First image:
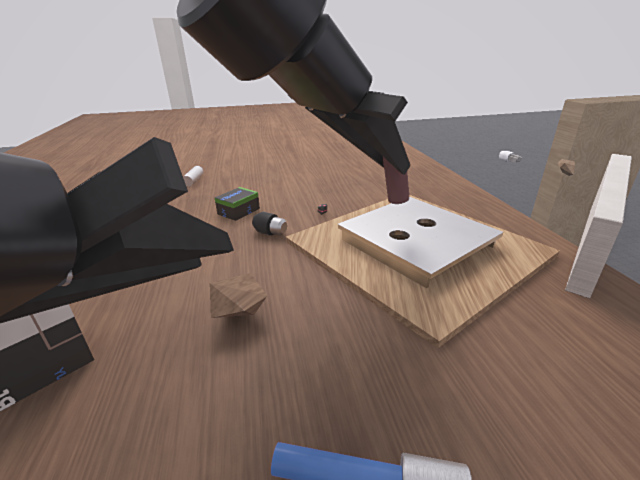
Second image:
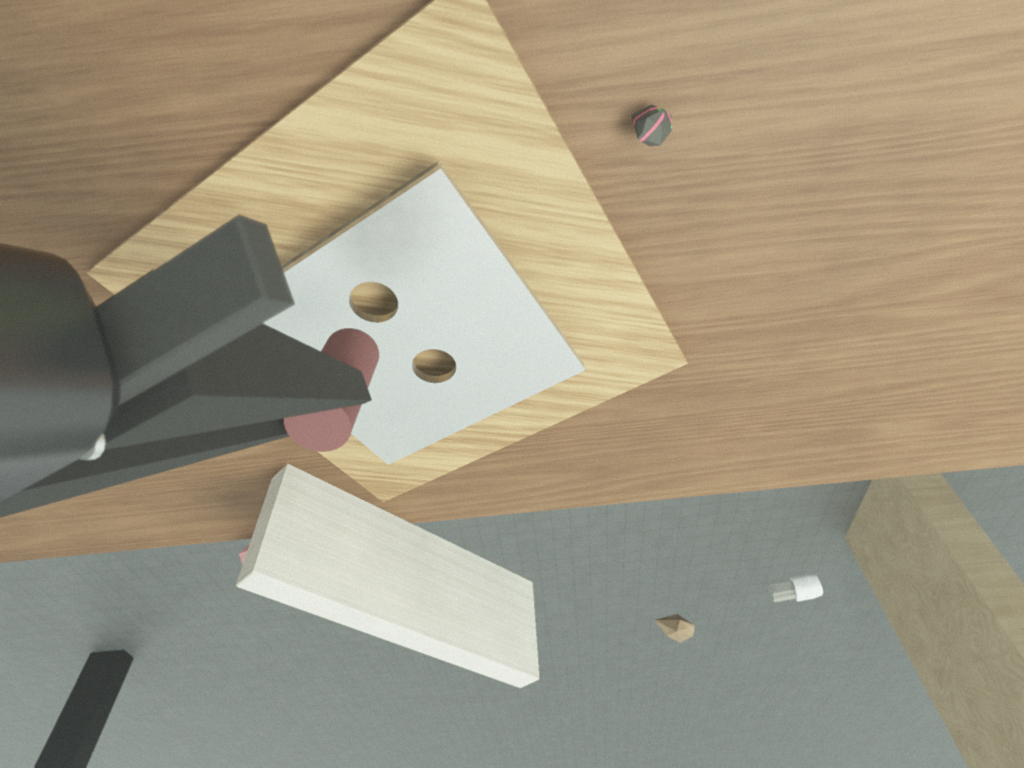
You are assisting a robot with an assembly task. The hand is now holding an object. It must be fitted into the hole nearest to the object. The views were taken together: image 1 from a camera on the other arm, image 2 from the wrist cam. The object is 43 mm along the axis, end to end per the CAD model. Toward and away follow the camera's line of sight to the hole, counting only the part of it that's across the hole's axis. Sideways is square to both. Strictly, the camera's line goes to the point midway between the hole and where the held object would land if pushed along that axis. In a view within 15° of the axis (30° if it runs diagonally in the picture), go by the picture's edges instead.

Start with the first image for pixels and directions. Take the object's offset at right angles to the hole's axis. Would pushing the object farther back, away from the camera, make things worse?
No

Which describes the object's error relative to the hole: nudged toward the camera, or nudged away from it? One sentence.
It's nudged toward the camera.

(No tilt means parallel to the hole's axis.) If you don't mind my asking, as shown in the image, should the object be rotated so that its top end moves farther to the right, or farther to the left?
Its top end should move 10° farther to the right.

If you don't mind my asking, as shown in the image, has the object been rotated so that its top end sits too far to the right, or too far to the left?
Its top end sits 10° too far to the left.

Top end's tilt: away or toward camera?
toward

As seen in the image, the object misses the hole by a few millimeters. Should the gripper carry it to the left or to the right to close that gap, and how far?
To the right, 3 mm

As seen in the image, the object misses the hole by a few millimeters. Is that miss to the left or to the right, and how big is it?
To the left, 3 mm
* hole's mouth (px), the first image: [399, 235]
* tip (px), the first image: [398, 199]
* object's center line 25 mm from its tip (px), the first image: [395, 171]
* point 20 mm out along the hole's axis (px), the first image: [401, 214]
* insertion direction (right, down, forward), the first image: [0.02, 0.87, 0.49]
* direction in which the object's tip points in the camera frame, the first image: [0.21, 0.83, 0.52]
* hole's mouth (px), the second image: [373, 302]
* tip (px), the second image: [352, 352]
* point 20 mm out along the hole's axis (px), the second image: [366, 333]
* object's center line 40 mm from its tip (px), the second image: [320, 419]
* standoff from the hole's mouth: 36 mm
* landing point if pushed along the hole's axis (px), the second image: [367, 293]
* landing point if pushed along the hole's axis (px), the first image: [395, 236]
